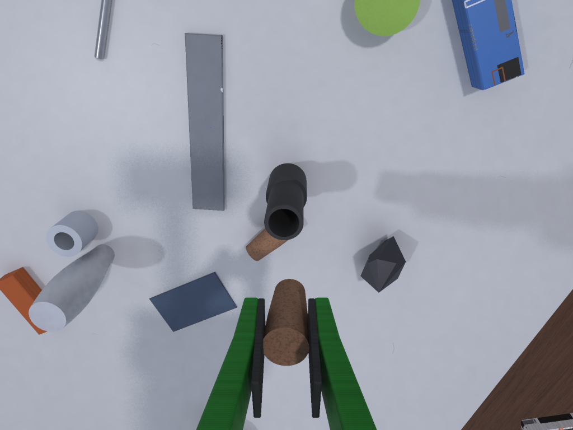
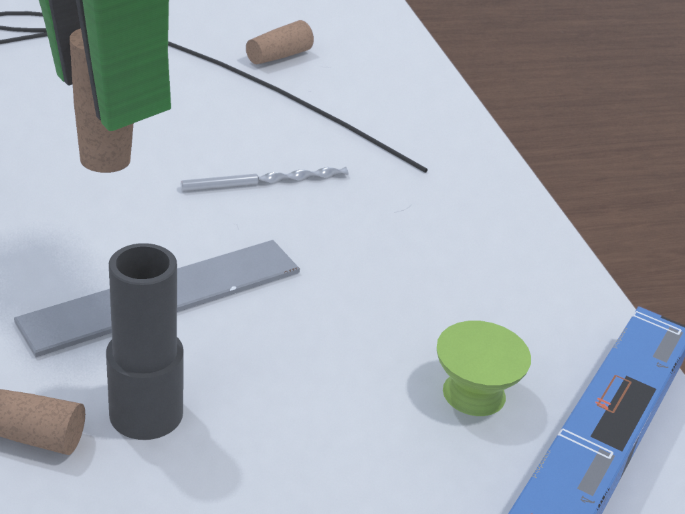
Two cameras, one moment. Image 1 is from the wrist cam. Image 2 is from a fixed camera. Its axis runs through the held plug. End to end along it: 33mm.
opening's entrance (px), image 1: (283, 223)
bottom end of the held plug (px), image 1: (289, 292)
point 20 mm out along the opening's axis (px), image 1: (281, 242)
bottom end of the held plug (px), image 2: (105, 160)
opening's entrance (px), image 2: (142, 262)
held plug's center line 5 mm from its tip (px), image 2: (105, 142)
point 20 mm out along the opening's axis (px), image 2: (141, 204)
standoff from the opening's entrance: 40.3 mm
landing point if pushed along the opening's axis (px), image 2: (111, 283)
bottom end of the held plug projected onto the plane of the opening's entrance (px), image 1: (292, 244)

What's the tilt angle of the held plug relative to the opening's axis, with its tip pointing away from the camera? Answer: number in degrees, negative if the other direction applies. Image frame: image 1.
2

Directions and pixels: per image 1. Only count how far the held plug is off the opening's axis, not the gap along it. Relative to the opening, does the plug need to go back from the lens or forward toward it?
Forward toward the lens, 11.7 mm.

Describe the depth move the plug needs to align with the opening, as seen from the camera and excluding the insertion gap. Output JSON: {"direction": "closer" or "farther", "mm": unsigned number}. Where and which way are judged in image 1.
{"direction": "closer", "mm": 11.7}
